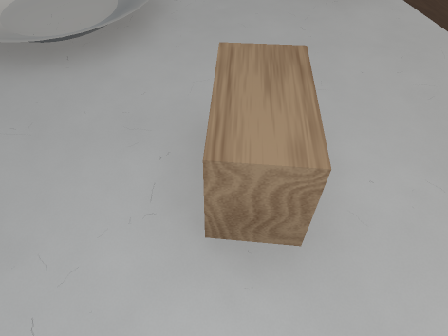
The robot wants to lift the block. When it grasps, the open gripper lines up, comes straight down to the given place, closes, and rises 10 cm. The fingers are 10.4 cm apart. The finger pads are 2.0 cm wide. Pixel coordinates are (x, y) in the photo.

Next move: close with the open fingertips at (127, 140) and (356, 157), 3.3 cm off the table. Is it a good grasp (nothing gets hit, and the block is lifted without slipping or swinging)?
Yes.
